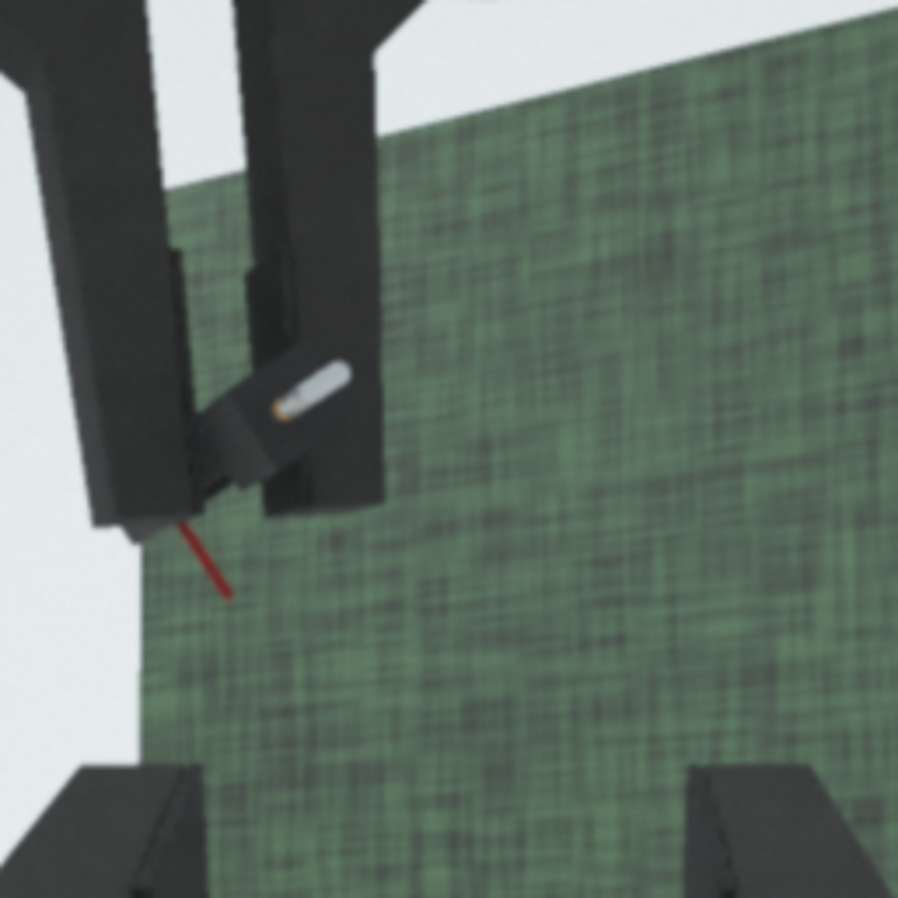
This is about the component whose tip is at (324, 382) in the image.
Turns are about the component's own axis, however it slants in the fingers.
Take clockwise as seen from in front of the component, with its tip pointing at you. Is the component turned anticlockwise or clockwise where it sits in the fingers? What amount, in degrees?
29 degrees anticlockwise
